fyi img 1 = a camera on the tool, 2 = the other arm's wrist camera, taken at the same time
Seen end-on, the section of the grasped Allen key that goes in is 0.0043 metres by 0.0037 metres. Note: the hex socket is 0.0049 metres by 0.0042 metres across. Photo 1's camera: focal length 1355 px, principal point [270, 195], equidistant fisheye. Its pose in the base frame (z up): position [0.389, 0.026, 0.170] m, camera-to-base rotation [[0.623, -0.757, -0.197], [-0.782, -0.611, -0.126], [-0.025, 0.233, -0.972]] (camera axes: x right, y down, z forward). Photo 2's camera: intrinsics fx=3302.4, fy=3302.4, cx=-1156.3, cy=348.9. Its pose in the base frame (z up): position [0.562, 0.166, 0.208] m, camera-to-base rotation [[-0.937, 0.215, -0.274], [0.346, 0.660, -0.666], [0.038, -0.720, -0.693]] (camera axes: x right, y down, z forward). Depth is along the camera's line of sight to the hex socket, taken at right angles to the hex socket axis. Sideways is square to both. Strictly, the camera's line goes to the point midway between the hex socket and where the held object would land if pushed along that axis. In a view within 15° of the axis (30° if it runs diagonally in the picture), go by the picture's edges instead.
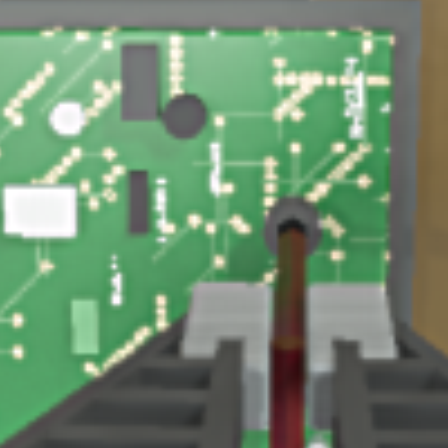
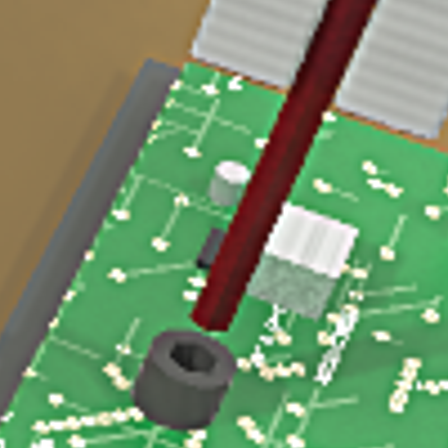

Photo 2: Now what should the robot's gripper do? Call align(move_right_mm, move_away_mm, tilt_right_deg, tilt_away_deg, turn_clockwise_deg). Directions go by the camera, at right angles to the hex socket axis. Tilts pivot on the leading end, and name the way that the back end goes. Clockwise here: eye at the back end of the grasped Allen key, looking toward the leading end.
align(0.0, -0.1, 0, 0, 0)

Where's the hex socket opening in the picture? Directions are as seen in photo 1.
[292, 233]

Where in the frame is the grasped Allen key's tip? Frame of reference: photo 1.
[292, 243]

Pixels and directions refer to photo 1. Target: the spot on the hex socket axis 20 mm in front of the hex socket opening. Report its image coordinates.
[290, 275]

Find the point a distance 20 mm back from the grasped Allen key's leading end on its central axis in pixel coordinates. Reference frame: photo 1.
[290, 287]

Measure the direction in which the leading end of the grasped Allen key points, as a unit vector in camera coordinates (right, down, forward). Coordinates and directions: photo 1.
[0.02, -0.23, 0.97]

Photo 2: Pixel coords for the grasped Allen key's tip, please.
[210, 320]

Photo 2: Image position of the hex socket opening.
[193, 357]

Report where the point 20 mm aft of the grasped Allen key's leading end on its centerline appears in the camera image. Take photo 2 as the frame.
[279, 164]

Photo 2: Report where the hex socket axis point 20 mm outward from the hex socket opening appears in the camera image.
[261, 204]

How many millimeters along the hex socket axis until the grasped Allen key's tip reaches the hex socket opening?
5 mm

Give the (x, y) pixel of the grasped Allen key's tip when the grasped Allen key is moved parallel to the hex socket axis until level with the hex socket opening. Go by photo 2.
[193, 357]

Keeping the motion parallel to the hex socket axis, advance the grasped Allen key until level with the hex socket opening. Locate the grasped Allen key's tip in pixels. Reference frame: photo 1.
[292, 234]
